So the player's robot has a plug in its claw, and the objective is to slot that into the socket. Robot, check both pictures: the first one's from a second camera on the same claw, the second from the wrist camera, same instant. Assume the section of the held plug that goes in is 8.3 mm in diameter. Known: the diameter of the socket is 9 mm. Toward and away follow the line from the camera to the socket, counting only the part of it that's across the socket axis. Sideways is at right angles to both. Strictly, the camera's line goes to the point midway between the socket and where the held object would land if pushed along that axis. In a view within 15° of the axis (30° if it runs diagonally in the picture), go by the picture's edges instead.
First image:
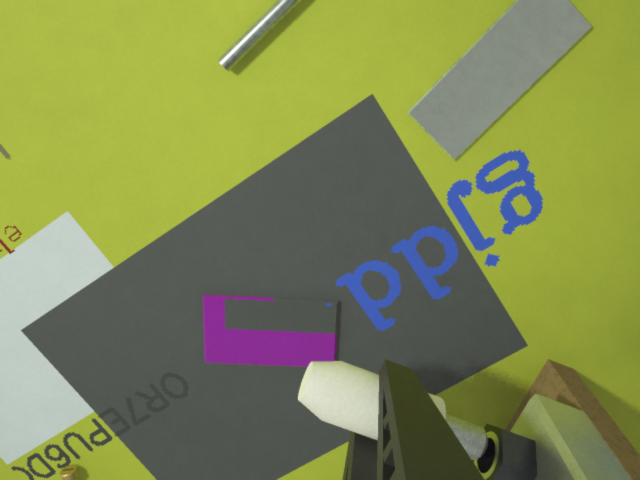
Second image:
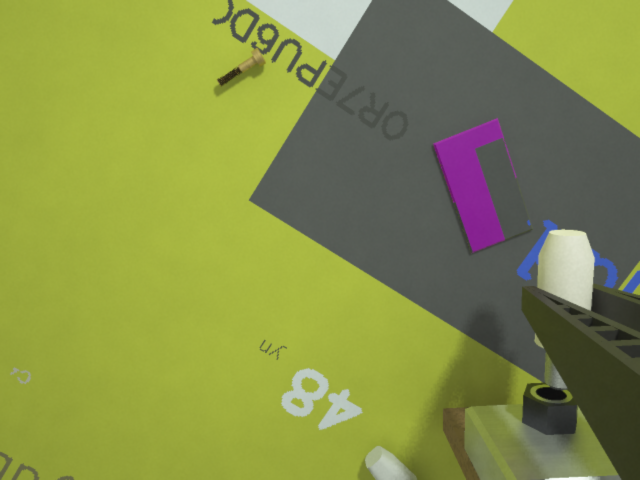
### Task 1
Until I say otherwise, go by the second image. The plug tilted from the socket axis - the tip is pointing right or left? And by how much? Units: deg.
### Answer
0°
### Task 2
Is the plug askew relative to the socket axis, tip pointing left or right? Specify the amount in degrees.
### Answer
0°
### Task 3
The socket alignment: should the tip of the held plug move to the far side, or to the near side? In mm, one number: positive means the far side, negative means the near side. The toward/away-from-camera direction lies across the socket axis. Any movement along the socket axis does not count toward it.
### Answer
-1.2
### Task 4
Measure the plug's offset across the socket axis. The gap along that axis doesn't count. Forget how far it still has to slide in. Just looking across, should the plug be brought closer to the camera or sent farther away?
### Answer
closer
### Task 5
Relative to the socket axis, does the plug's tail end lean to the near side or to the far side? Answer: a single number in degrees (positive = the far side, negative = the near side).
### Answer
0
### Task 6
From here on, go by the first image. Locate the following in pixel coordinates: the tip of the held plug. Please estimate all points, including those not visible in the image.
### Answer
(481, 444)
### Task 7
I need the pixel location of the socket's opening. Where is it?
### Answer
(486, 455)
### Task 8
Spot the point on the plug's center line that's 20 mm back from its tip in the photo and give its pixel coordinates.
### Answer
(409, 418)
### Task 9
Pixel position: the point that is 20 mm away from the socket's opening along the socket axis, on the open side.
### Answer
(414, 429)
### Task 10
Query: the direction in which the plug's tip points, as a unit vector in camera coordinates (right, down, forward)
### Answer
[0.93, 0.36, 0.09]
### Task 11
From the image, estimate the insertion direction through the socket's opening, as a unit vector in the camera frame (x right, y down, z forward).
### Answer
[0.93, 0.36, 0.09]
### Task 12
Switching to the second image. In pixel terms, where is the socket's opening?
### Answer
(551, 393)
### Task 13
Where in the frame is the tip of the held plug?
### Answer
(558, 385)
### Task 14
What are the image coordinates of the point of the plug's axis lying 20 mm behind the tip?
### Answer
(562, 324)
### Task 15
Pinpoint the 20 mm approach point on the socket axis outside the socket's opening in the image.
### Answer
(554, 332)
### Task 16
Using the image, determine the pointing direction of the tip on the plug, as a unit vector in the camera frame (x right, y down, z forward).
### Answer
[0.03, 0.98, 0.20]
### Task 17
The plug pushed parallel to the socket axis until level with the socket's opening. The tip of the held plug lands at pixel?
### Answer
(558, 393)
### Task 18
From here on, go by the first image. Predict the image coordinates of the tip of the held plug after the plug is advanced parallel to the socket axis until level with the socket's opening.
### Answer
(490, 447)
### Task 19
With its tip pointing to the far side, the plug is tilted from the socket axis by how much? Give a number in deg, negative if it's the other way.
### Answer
0
